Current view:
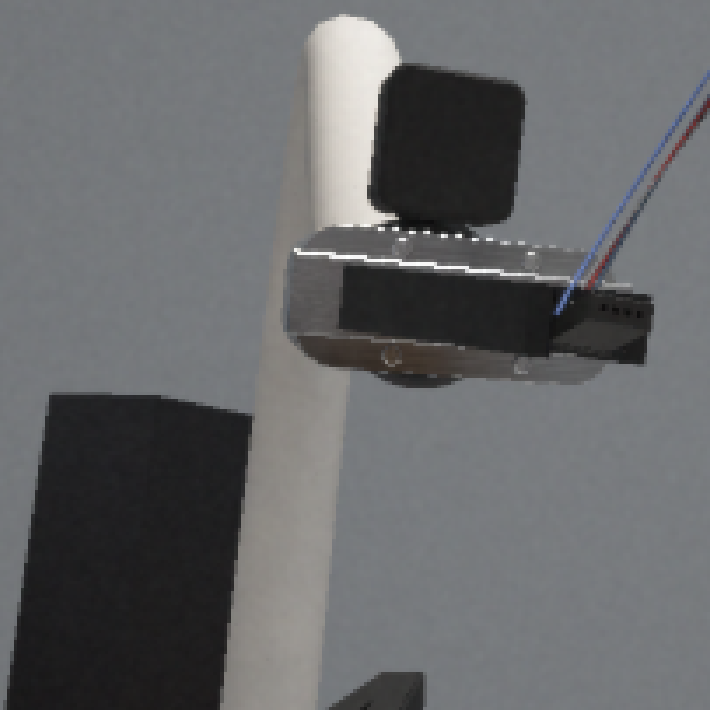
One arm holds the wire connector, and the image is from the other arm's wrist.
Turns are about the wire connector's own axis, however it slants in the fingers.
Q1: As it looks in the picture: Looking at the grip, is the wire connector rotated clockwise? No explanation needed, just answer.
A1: Yes
